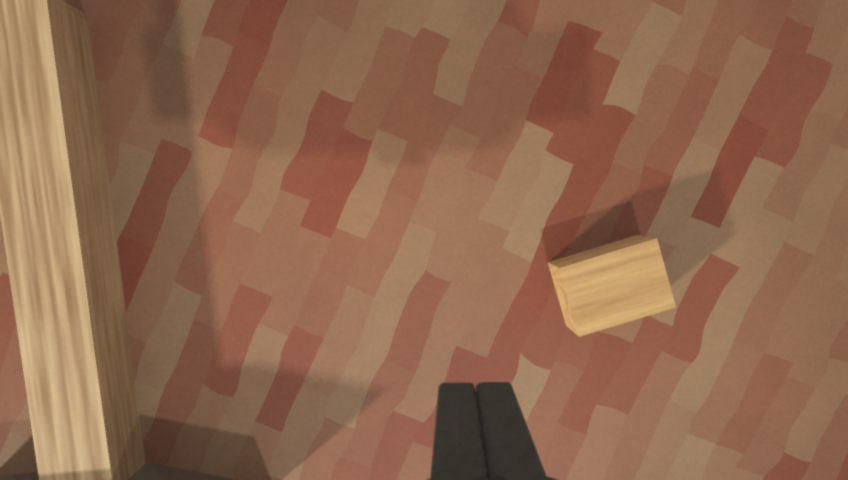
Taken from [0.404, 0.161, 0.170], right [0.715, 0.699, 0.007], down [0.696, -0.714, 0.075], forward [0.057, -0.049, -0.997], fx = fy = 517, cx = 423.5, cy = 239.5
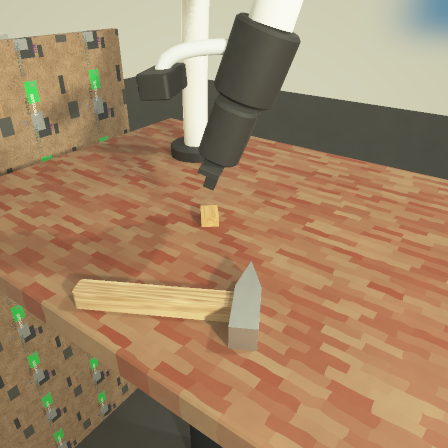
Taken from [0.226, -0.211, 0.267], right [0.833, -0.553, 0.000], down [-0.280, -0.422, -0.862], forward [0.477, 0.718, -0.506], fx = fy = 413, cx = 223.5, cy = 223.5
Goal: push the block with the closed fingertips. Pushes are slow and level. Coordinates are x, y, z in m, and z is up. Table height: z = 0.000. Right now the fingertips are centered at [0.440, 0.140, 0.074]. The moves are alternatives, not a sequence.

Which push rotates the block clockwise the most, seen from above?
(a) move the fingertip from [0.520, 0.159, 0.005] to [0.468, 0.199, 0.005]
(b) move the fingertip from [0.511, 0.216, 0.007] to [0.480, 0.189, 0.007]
(b)
